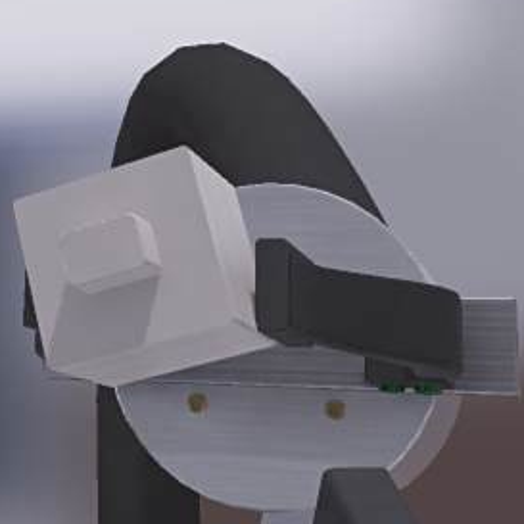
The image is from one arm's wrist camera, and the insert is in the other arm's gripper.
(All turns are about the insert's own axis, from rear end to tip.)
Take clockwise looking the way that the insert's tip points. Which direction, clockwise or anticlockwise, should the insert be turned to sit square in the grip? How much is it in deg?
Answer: Anticlockwise, 16°
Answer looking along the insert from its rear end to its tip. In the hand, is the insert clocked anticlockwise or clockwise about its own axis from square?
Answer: Clockwise
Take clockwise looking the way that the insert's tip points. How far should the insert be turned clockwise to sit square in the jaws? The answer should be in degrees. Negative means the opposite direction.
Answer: -16
